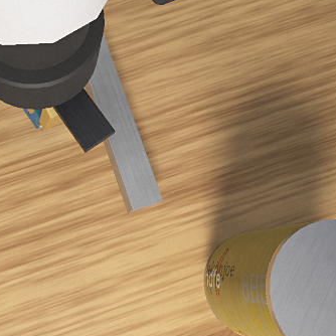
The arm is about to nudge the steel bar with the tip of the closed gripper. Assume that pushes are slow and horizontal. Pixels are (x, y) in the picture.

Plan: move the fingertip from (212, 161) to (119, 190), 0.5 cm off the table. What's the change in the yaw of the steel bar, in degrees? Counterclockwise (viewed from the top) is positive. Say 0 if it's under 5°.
-25
